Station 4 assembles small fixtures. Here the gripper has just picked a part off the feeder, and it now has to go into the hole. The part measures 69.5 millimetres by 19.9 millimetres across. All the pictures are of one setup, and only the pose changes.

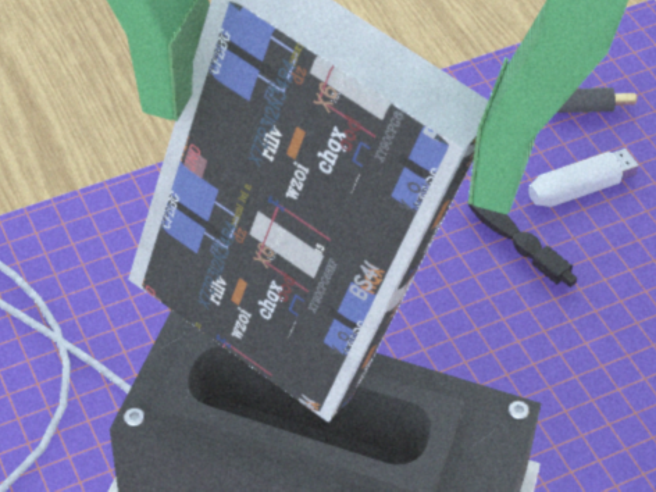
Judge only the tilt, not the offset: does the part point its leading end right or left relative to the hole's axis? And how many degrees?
13.9 degrees left
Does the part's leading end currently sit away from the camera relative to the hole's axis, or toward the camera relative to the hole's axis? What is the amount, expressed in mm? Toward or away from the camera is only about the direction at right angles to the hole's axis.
11 mm away
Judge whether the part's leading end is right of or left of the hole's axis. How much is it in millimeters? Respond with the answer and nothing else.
17 mm left
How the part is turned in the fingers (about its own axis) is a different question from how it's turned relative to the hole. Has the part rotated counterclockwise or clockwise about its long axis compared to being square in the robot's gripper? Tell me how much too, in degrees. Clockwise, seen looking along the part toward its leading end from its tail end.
12.4 degrees clockwise
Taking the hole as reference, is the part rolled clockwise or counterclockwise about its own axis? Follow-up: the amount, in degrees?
12.9 degrees clockwise
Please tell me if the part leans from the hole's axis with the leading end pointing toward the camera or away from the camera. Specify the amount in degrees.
0.2 degrees toward
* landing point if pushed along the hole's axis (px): (247, 370)
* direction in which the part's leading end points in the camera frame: [-0.25, 0.65, 0.72]

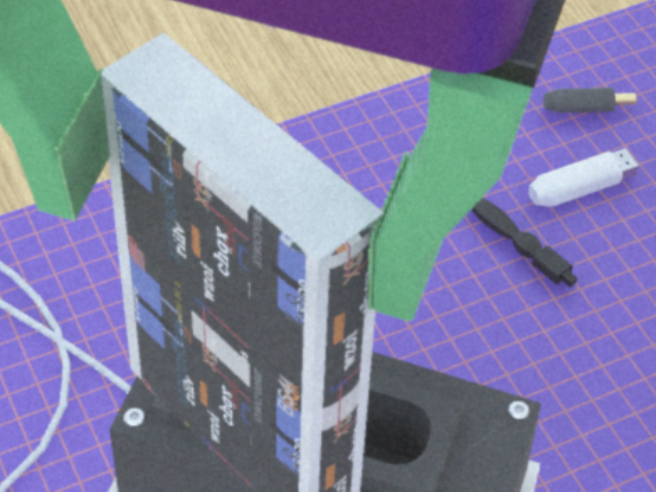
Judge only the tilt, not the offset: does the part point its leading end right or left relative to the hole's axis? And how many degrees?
0.2 degrees left
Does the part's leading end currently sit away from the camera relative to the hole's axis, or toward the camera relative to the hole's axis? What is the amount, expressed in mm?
28 mm toward
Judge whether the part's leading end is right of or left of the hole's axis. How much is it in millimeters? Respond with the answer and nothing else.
18 mm left
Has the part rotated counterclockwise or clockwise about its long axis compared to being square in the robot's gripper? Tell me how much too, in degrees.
27.2 degrees clockwise
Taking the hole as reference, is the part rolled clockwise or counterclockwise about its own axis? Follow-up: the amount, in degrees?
27.2 degrees clockwise
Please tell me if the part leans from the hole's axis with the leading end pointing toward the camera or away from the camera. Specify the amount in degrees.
0.5 degrees away
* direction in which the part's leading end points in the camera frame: [-0.01, 0.66, 0.75]

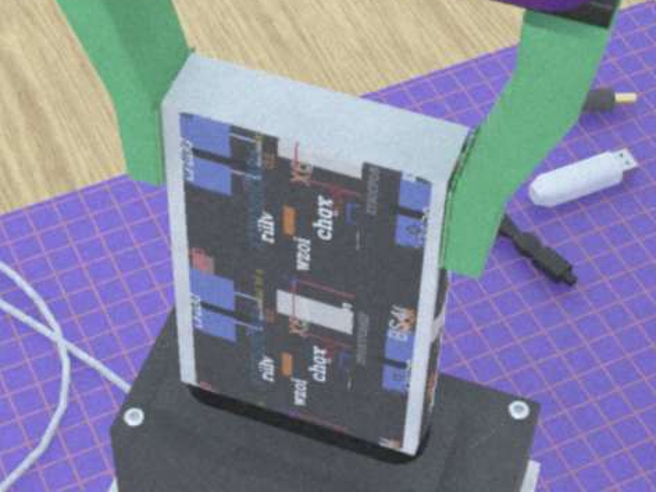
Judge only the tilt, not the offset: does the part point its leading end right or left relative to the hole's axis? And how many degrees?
0.0 degrees
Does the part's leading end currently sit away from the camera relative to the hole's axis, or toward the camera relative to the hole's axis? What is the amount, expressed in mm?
0 mm
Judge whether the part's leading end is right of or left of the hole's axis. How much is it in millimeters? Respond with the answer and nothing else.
0 mm
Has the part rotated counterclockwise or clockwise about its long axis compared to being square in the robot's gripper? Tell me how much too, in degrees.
0.0 degrees
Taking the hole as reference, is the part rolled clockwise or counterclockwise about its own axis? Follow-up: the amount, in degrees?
0.0 degrees
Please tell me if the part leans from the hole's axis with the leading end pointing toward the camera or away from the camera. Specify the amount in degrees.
0.0 degrees
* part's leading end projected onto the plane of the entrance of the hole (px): (308, 403)
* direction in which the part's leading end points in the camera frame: [-0.01, 0.67, 0.74]

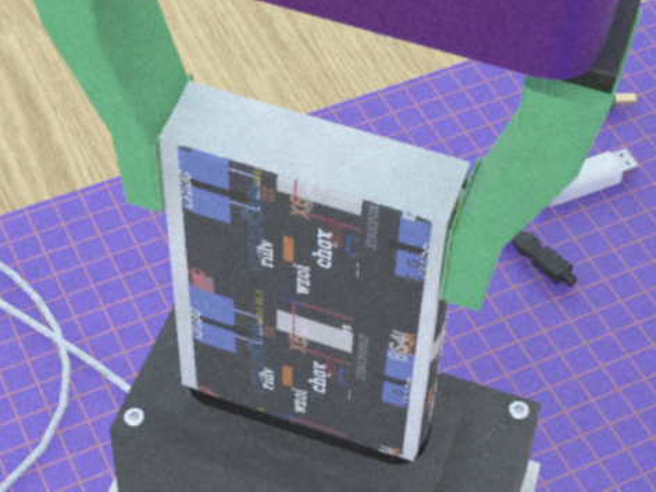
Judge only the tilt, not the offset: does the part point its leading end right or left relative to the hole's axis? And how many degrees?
0.0 degrees
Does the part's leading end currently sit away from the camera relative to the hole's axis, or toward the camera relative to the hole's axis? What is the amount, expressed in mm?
0 mm
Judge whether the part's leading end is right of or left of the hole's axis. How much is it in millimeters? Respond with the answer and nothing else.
0 mm
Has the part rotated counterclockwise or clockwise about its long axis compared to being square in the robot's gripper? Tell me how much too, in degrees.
0.0 degrees
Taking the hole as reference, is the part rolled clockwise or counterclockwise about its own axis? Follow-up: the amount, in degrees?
0.0 degrees
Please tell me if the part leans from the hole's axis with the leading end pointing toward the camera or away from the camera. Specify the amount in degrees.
4.3 degrees away
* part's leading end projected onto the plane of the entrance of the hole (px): (308, 402)
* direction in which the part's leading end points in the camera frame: [0.00, 0.61, 0.79]

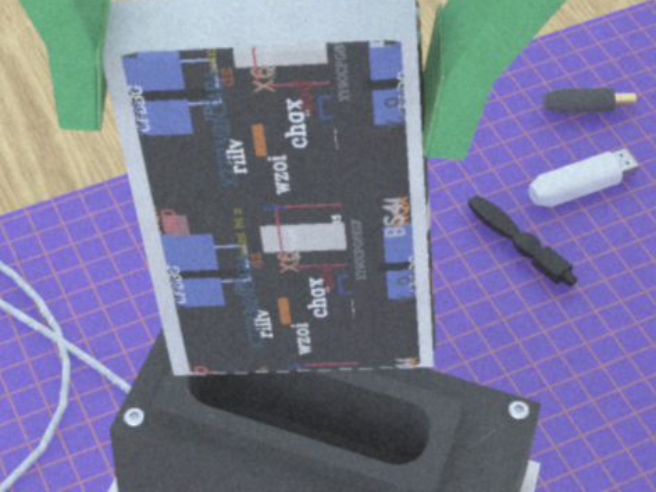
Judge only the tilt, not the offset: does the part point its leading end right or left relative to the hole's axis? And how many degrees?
5.9 degrees right
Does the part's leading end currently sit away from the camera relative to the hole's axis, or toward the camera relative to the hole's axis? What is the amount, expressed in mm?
2 mm toward
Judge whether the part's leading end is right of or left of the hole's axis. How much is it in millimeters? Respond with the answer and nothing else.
1 mm left
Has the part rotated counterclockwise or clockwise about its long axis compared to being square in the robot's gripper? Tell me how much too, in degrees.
0.5 degrees clockwise
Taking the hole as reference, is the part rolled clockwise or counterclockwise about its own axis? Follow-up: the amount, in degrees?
18.7 degrees counterclockwise
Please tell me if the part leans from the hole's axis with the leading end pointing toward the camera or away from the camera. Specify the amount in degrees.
3.7 degrees toward
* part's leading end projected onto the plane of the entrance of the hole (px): (303, 410)
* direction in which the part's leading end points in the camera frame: [0.09, 0.71, 0.69]

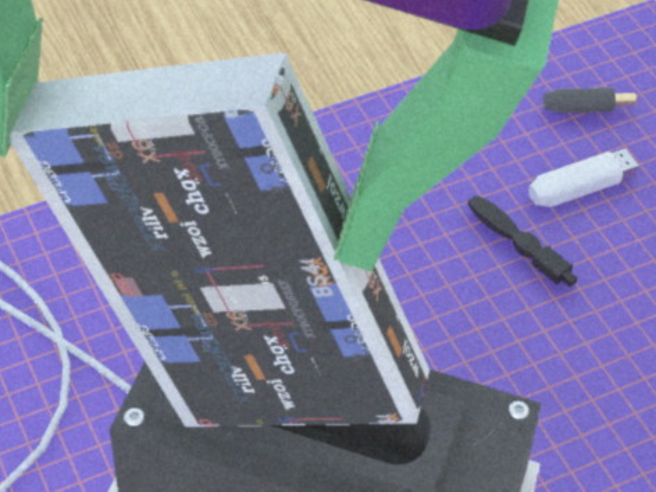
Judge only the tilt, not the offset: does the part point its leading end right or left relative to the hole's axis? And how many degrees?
20.7 degrees right
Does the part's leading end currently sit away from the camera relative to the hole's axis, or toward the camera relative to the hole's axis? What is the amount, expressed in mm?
7 mm toward
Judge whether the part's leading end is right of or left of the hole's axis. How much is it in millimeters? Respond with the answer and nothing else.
0 mm
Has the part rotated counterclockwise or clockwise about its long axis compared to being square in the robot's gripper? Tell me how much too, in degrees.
1.1 degrees clockwise
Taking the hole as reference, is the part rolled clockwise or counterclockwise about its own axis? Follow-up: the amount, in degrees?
6.4 degrees counterclockwise
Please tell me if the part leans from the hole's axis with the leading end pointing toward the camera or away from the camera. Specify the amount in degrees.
7.2 degrees toward
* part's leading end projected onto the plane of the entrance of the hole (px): (306, 425)
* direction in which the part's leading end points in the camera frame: [0.34, 0.72, 0.61]

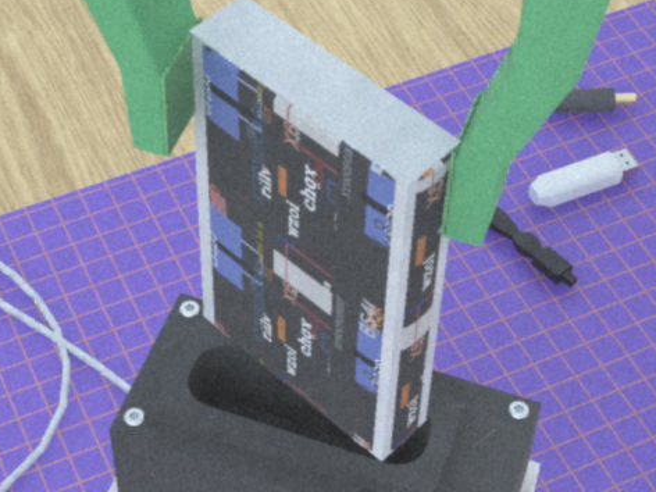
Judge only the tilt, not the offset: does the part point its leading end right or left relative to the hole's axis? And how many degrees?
0.0 degrees
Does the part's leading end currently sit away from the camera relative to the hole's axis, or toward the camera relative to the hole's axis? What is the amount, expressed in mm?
5 mm away
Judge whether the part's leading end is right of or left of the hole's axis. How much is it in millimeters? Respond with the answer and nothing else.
1 mm right
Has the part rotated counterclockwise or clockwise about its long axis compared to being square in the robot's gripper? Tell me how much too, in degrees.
23.8 degrees clockwise
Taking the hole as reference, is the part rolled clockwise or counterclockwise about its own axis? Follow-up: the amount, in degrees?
23.8 degrees clockwise
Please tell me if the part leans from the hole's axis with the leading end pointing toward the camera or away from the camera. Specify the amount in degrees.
0.0 degrees
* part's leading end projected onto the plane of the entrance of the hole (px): (312, 389)
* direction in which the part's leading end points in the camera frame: [-0.01, 0.67, 0.74]

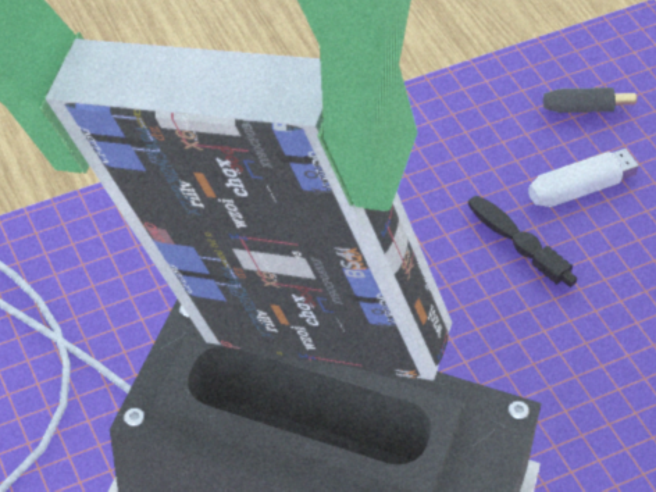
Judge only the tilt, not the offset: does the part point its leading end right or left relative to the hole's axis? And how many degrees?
17.2 degrees right
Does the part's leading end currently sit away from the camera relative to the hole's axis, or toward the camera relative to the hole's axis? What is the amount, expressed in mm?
9 mm away
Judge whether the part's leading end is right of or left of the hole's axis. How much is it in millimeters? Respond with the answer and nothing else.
5 mm right
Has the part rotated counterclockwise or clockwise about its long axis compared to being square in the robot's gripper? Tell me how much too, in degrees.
0.0 degrees
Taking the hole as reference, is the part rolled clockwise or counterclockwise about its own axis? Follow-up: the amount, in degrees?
0.0 degrees
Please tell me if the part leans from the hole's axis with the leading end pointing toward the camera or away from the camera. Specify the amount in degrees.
5.1 degrees away
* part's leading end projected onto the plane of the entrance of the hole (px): (326, 377)
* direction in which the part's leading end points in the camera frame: [0.29, 0.58, 0.76]
